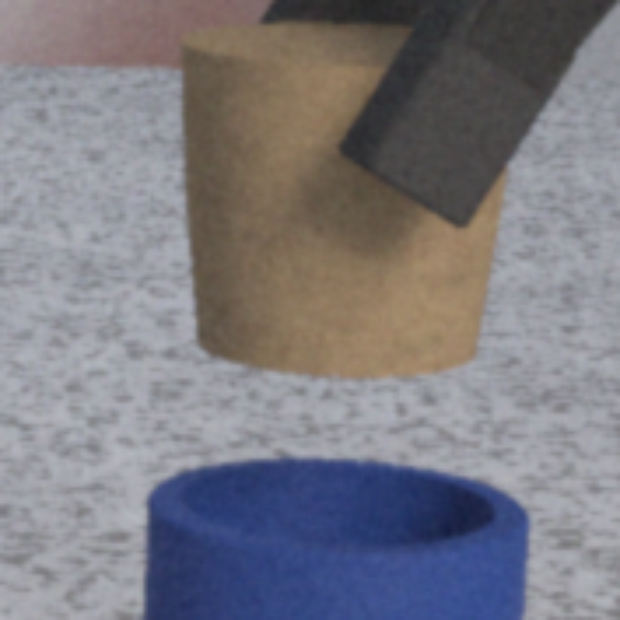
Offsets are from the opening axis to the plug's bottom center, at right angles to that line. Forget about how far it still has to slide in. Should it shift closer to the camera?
No
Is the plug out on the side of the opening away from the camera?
No
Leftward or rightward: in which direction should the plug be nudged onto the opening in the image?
Rightward
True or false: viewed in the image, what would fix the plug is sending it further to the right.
True
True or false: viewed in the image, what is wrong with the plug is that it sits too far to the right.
False
